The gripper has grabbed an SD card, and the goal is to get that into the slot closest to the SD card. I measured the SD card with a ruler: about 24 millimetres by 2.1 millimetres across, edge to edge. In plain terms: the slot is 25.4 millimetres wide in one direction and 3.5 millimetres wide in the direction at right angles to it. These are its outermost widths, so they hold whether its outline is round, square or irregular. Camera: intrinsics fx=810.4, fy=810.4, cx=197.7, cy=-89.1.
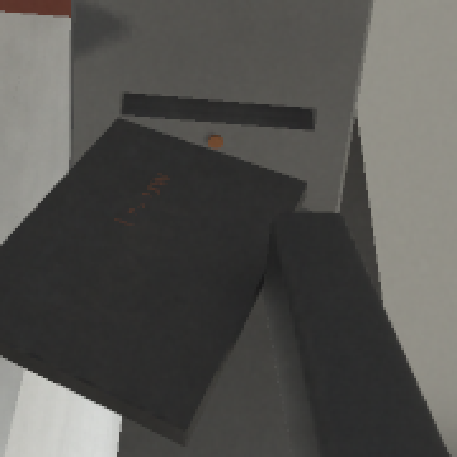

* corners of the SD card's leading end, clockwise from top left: (118, 116), (308, 181), (306, 196), (118, 130)
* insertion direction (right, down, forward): [0.04, -0.36, 0.93]
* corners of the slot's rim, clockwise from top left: (121, 92), (317, 108), (314, 131), (120, 115)
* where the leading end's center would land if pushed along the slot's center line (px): (211, 102)
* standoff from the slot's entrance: 10.5 mm
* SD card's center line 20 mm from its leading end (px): (125, 274)
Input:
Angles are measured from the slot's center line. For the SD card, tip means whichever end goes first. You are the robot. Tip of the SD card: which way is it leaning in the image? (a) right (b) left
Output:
a
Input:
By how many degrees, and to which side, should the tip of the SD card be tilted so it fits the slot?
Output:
21.6° to the left
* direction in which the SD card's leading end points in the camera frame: [0.41, -0.32, 0.86]
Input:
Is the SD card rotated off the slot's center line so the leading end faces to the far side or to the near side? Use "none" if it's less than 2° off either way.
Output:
none
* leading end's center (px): (208, 154)
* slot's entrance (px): (218, 111)
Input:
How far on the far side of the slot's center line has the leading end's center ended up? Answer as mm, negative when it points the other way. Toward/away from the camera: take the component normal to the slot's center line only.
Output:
-1.4
